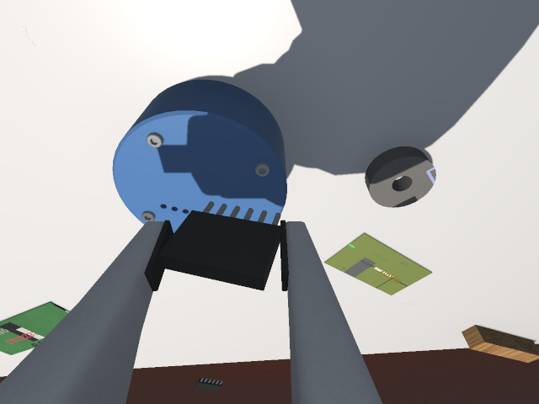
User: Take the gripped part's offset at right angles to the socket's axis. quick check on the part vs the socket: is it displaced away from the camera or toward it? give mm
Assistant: toward the camera, 29.0 mm
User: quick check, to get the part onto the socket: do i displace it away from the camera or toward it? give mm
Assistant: away from the camera, 29.0 mm
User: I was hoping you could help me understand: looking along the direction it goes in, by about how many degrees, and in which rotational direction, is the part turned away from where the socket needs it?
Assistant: 18° counterclockwise
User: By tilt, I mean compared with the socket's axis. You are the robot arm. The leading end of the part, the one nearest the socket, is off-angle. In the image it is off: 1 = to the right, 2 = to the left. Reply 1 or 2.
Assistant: 1
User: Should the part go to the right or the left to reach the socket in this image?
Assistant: The left
